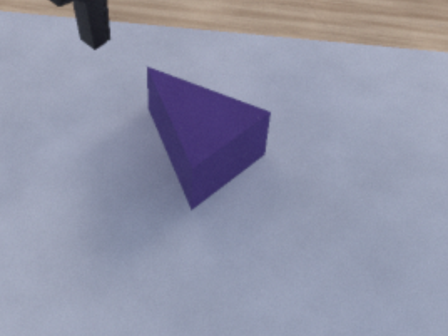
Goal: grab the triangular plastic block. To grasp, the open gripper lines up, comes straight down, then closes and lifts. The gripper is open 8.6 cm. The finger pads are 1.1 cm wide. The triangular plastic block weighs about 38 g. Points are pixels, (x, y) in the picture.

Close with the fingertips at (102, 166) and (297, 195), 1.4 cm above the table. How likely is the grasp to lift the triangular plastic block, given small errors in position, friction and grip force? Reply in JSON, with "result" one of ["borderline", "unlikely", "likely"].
{"result": "borderline"}
